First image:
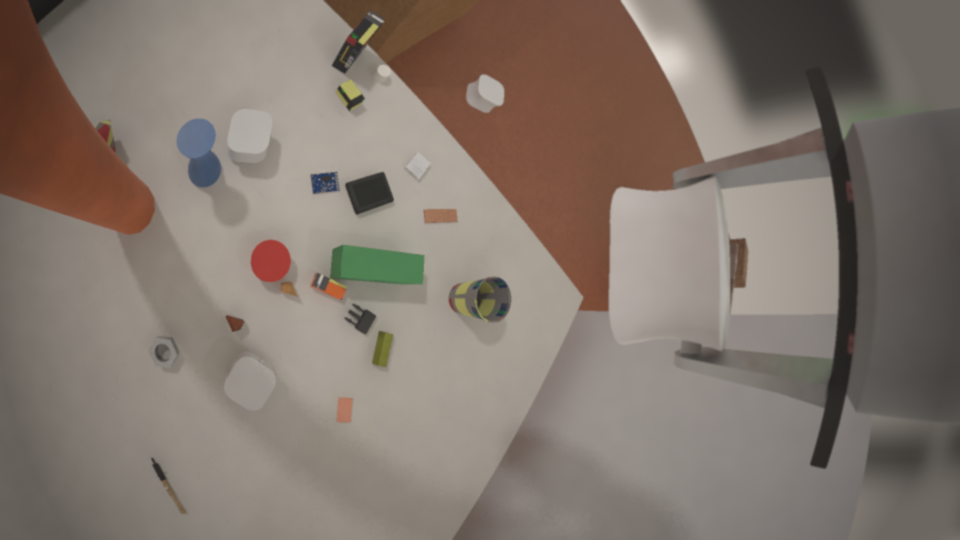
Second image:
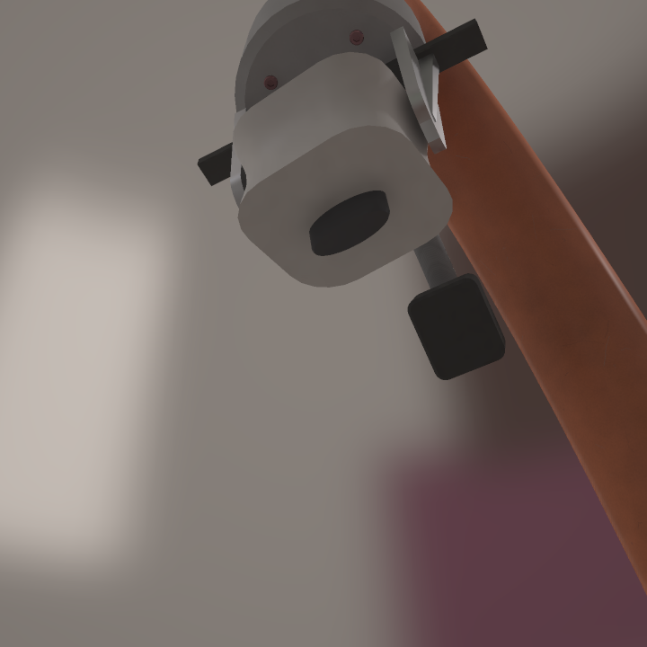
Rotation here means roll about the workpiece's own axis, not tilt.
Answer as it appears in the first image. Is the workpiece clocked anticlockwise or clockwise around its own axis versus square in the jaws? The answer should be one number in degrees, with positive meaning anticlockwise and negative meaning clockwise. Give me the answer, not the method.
-7.6
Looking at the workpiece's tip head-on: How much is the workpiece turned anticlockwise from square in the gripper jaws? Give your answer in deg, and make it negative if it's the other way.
7.6
